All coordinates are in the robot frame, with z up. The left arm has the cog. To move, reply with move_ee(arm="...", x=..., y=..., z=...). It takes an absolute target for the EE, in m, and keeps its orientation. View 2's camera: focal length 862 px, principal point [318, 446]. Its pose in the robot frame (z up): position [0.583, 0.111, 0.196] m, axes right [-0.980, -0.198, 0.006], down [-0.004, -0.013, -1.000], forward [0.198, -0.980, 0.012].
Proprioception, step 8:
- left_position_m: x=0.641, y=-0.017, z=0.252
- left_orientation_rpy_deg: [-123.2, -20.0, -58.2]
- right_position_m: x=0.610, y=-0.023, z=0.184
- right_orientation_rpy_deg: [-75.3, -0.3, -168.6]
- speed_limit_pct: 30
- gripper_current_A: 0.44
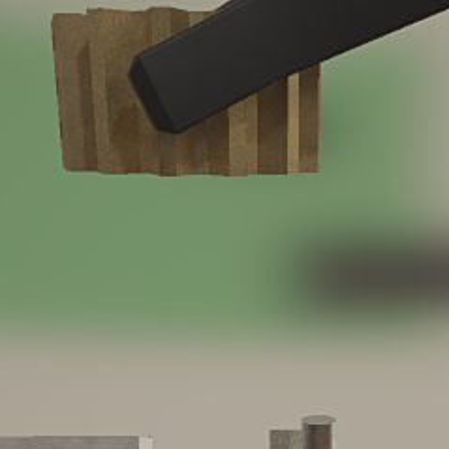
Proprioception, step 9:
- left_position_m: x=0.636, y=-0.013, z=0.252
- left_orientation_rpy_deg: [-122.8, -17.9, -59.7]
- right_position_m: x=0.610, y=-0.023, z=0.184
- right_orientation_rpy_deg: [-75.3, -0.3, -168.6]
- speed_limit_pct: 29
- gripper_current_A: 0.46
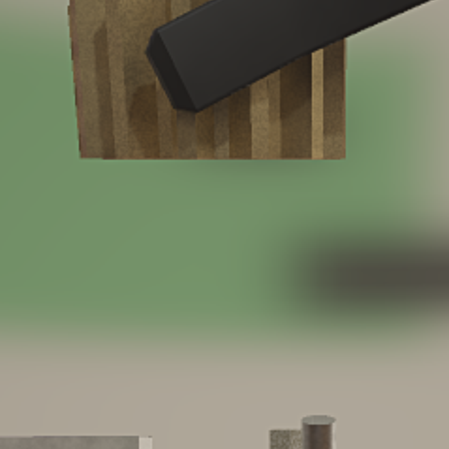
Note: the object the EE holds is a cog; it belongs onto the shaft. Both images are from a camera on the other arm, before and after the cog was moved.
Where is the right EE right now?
x=0.610, y=-0.023, z=0.184
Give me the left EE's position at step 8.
x=0.641, y=-0.017, z=0.252
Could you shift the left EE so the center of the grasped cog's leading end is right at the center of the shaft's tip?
move_ee(arm="left", x=0.617, y=-0.004, z=0.209)
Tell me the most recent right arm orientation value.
[-75.3, -0.3, -168.6]
